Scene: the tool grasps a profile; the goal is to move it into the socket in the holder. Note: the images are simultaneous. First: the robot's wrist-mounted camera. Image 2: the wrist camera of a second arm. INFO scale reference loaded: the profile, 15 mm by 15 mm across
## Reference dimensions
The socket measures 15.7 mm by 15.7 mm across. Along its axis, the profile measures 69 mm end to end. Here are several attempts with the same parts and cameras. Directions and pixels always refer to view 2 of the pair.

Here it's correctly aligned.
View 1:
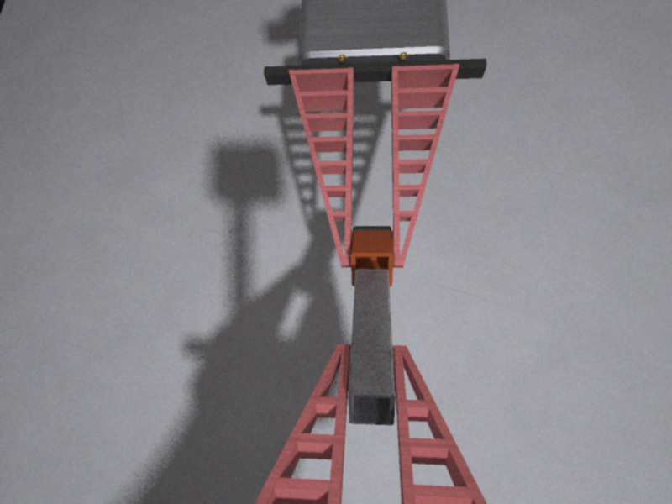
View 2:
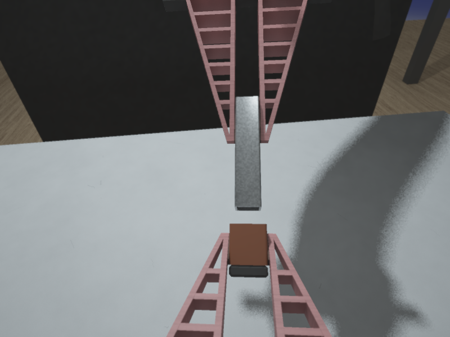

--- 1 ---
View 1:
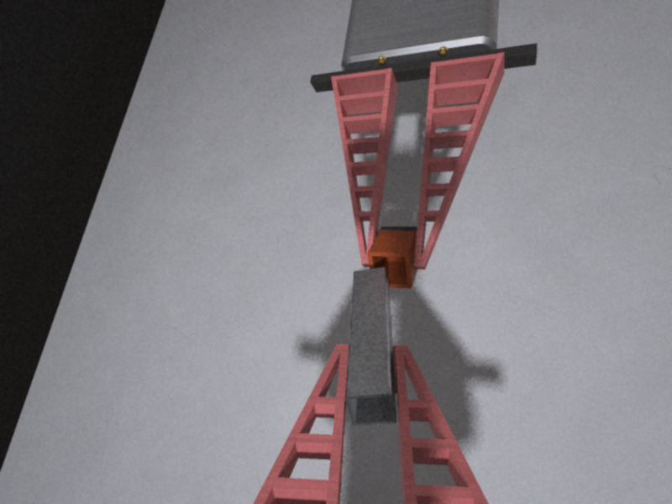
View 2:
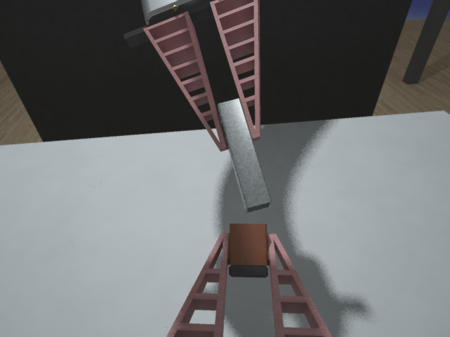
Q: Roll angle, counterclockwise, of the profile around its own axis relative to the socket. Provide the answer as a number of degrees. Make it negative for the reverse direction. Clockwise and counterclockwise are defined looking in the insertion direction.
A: 1
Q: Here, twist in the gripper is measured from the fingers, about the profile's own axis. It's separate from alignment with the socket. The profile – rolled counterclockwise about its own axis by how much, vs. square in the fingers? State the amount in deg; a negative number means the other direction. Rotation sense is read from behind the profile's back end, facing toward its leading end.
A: 9
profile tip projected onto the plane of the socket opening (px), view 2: [258, 225]
